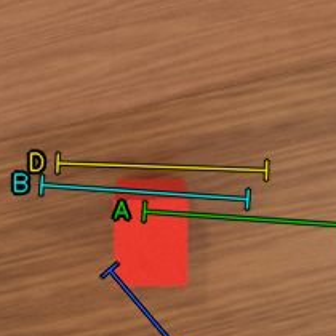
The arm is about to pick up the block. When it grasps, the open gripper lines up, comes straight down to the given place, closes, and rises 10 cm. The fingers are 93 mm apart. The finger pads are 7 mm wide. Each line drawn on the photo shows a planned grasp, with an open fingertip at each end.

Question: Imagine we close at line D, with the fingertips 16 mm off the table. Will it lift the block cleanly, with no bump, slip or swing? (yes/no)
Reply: no
